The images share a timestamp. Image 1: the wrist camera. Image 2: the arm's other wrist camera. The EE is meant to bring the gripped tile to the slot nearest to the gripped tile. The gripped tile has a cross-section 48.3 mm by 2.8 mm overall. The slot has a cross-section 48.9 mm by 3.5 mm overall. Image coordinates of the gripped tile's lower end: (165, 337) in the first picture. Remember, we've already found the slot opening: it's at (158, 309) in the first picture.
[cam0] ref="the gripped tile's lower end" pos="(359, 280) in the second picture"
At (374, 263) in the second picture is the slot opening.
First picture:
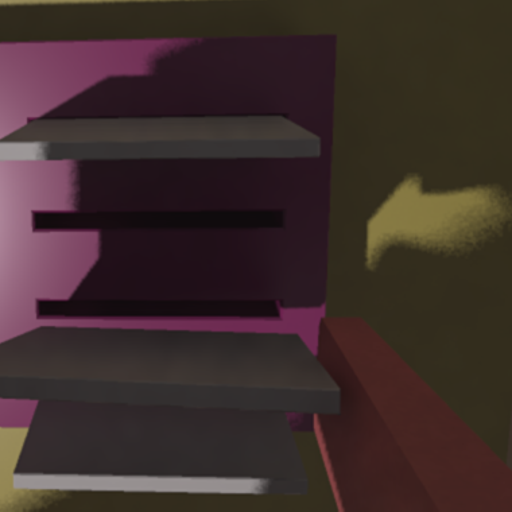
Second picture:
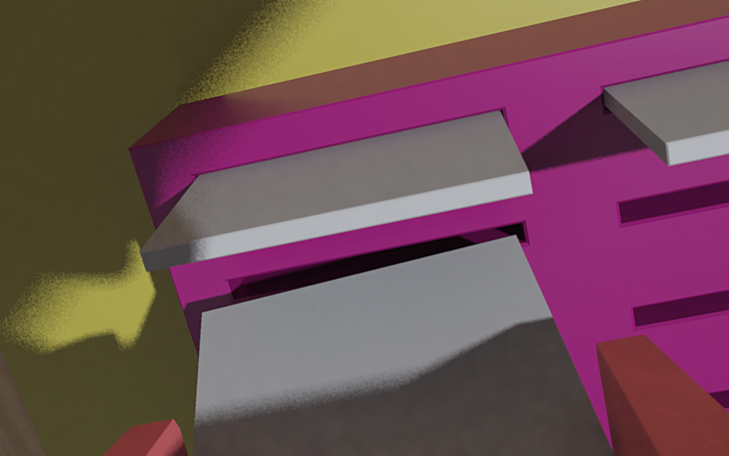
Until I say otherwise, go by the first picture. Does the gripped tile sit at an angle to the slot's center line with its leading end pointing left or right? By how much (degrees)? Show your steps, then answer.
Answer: Leading end at (165, 337)
50 mm back along its center line: (126, 390)
If it were straight, that would be at (168, 507)
The difference has a component of 41.3 px left
At about 8.46 px/mm, that's 41.3 / 8.46 = 4.9 mm
Its rear end leans asin(4.9 / 50) = 6° that way, so its leading end points right
So: 6° right
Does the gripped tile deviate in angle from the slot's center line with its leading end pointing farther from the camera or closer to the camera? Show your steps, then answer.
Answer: Leading end at (165, 337)
50 mm back along its center line: (126, 390)
If it were straight, that would be at (168, 507)
The difference has a component of 105.9 px closer to the camera
At about 7.66 px/mm, that's 105.9 / 7.66 = 13.8 mm
Its rear end leans asin(13.8 / 50) = 16° that way, so its leading end points farther from the camera
So: Farther
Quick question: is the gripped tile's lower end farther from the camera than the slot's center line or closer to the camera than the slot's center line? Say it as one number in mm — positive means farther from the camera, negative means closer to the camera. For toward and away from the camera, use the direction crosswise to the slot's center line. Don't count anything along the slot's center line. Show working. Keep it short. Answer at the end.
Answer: The first picture: leading end at (165, 337), slot at (158, 309)
The second picture: leading end at (359, 280), slot at (374, 263)
Let g be the gap along the axis, d the offset away from the first picture's camera, and s the offset to the right in the first picture
s ≈ 1.5 mm
In the first picture it looks 5.1 mm out along the axis: 0.36 g + 0.93 d - 0.01 s = 5.1
In the second picture it looks 2.7 mm out along the axis: 0.39 g - 0.88 d + 0.27 s = 2.7
Solving: g = 9.8 mm, d = 1.7 mm
So: 1.7
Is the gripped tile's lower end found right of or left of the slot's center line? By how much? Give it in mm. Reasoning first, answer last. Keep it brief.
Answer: Leading end at (165, 337), slot at (158, 309)
Gap along the axis ≈ 9.9 mm
Pushed straight in, it lands at (165, 317)
Its miss has a component of 7.3 px right
Scale that way ≈ 4.96 px/mm
Offset = 7.3 / 4.96 = 1.5 mm
So: 1.5 mm right
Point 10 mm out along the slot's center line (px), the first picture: (157, 328)
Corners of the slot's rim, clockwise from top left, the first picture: (37, 301), (281, 301), (280, 318), (38, 317)
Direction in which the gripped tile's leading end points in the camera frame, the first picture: [0.16, 0.08, 0.98]
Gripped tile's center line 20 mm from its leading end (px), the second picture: (376, 374)
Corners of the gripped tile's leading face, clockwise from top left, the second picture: (202, 311), (515, 234), (517, 248), (208, 325)
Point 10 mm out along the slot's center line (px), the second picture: (371, 289)
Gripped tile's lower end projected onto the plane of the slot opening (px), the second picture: (362, 255)
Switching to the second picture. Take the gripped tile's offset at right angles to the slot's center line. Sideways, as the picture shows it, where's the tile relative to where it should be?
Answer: Too far left
